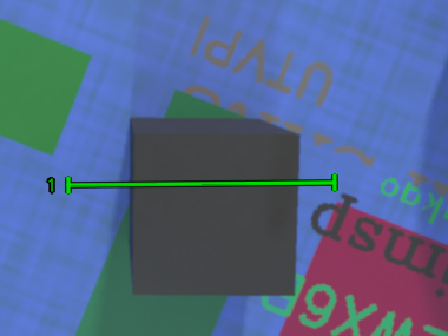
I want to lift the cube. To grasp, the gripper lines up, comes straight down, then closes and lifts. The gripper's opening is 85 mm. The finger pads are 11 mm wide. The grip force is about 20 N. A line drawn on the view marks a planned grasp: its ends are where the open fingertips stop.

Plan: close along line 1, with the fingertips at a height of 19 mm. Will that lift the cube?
Yes.
